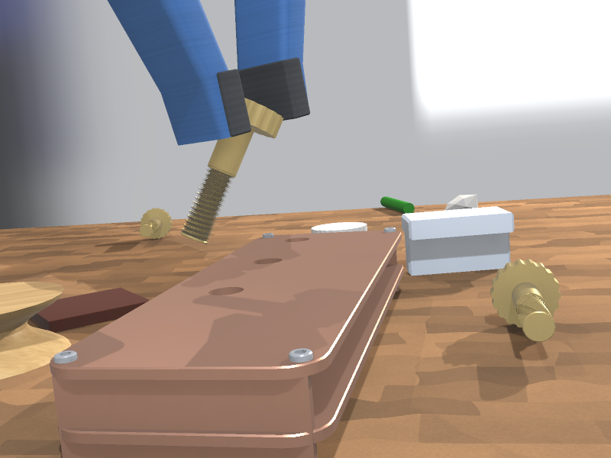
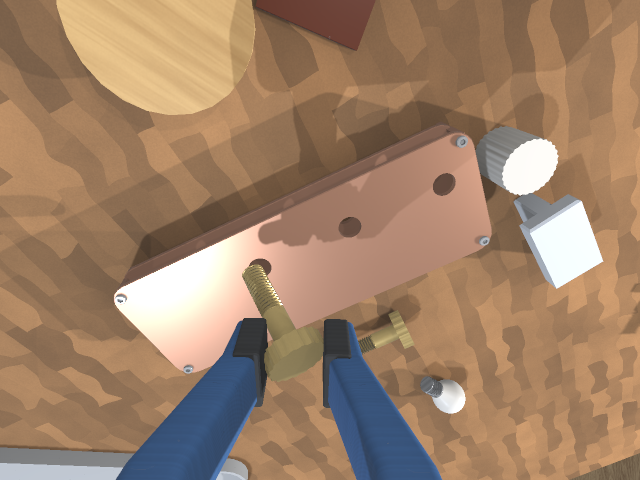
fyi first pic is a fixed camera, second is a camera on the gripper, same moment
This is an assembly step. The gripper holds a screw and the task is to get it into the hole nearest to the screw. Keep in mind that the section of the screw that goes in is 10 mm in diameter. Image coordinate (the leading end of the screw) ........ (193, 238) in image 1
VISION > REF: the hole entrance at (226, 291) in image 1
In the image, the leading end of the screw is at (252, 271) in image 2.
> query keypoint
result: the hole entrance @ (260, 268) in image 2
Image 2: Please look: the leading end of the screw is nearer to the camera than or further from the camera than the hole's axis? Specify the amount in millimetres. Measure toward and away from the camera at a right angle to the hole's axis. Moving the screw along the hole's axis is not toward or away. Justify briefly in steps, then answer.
Image 2: tip at (252, 271), hole at (260, 268)
Image 1: tip at (193, 238), hole at (226, 291)
Let g be the gap along the axis, d the offset away from image 2's camera, and s the offset to the right in image 2
s ≈ -3.6 mm
In image 2 it looks 1.7 mm out along the axis: 0.55 g + 0.84 d + 0.02 s = 1.7
In image 1 it looks 17.7 mm out along the axis: 0.98 g - 0.16 d + 0.14 s = 17.7
Solving: g = 17.1 mm, d = -9.1 mm
Answer: 9.1 mm nearer
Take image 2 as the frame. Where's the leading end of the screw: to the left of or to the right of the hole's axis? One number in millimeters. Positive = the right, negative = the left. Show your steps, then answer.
Tip at (252, 271), hole at (260, 268)
Gap along the axis ≈ 17.1 mm
Pushed straight in, it lands at (253, 252)
Its miss has a component of 7.5 px to the left
Scale that way ≈ 2.07 px/mm
Offset = 7.5 / 2.07 = 3.6 mm
Answer: -3.6
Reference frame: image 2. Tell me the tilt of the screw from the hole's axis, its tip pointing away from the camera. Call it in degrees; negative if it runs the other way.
-16
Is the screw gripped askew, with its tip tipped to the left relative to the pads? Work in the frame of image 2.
Yes
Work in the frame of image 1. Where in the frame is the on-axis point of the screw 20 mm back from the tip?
(217, 181)
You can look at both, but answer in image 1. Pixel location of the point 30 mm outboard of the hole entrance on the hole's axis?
(216, 197)
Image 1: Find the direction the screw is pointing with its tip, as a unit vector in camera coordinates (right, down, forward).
[-0.38, 0.92, 0.01]
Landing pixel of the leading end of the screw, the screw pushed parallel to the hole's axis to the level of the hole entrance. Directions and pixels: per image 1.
(199, 290)
